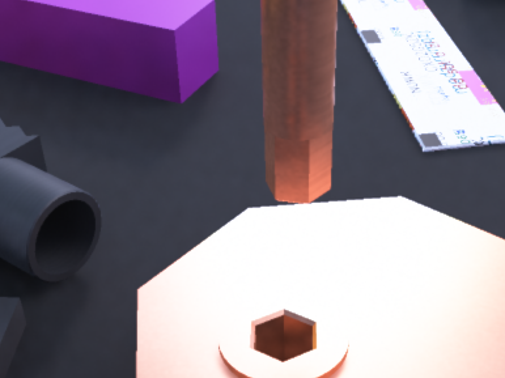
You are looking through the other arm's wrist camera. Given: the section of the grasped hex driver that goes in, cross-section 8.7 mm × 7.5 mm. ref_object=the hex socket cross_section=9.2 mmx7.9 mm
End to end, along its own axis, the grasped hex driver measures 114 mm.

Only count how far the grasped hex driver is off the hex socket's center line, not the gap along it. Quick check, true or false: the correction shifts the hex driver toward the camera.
True

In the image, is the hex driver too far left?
No

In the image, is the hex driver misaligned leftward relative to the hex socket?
No

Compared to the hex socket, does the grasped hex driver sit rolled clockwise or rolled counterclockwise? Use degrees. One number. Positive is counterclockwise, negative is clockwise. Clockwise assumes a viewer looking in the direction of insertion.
18

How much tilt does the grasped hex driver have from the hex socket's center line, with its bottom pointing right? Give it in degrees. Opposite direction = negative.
0
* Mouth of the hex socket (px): [283, 334]
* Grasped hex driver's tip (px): [297, 188]
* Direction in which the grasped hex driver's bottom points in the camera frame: [0.03, 0.77, 0.64]
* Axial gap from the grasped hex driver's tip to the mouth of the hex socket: 17.3 mm
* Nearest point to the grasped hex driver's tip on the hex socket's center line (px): [282, 234]
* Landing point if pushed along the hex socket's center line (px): [297, 286]
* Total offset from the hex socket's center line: 10.0 mm
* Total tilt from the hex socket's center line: 0 degrees
